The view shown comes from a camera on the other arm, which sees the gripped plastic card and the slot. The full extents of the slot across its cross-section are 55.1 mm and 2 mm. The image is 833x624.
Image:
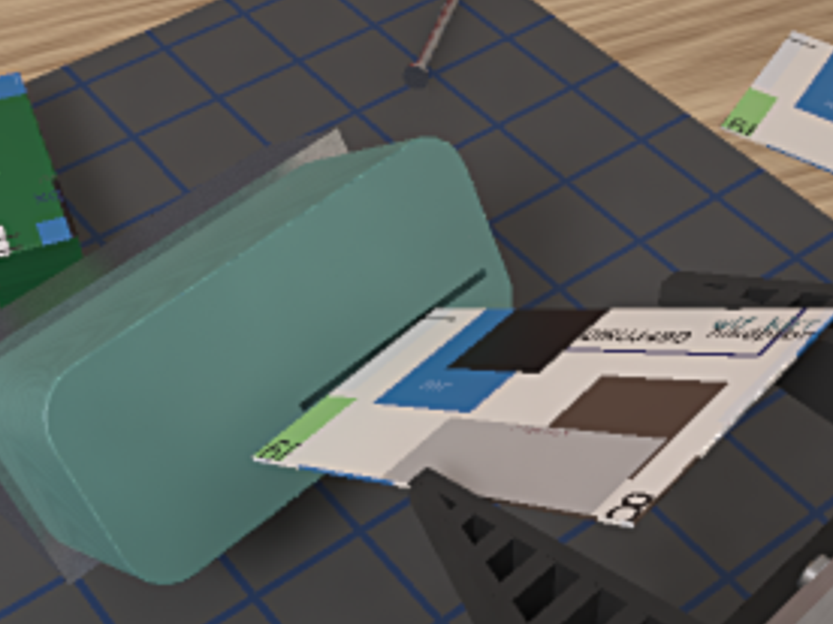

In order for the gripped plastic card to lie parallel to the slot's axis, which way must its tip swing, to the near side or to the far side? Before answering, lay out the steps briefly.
If it were straight, the gripped plastic card would be seen about 34° from end-on
It's seen about 40° from end-on
Its tail end leans 40 - 34 = 6° to the far side, so its tip points to the near side
So: Far side
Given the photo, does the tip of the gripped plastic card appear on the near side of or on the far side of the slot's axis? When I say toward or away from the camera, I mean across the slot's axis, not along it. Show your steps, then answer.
Tip at (348, 380), slot at (397, 337)
Gap along the axis ≈ 9.0 mm
Pushed straight in, it lands at (324, 378)
Its miss has a component of 71.0 px to the near side
Scale that way ≈ 3.98 px/mm
Offset = 71.0 / 3.98 = 17.8 mm
So: Near side
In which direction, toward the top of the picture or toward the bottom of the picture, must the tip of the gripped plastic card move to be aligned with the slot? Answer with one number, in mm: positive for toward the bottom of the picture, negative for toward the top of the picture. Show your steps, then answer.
Tip at (348, 380), slot at (397, 337)
Gap along the axis ≈ 9.0 mm
Pushed straight in, it lands at (324, 378)
Its miss has a component of 44.9 px toward the bottom of the picture
Scale that way ≈ 4.93 px/mm
Offset = 44.9 / 4.93 = 9.1 mm
So: -9.1
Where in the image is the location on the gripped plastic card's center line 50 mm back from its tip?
(545, 395)
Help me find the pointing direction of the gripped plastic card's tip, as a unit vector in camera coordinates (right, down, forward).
[-0.62, -0.18, 0.76]
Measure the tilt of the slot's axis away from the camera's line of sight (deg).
37°
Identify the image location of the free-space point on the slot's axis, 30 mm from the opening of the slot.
(492, 338)
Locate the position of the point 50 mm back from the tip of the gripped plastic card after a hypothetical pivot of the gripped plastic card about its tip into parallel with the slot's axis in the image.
(523, 393)
